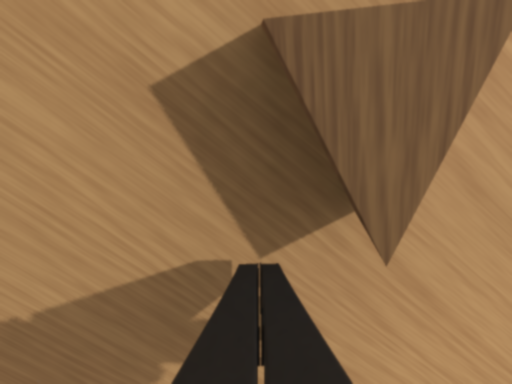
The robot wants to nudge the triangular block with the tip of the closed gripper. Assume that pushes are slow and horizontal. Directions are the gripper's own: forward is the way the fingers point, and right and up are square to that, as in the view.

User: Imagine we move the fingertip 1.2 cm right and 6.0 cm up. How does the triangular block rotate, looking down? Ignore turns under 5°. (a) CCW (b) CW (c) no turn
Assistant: b

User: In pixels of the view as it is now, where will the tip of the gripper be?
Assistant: [306, 69]

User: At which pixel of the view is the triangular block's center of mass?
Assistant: [370, 97]

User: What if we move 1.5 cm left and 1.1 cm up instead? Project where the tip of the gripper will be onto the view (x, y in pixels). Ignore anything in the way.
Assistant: [207, 246]

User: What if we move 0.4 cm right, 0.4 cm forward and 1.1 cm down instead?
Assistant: [271, 299]

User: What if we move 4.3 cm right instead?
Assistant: [400, 275]

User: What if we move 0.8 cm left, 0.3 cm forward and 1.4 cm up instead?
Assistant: [233, 233]

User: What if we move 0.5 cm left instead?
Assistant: [243, 278]
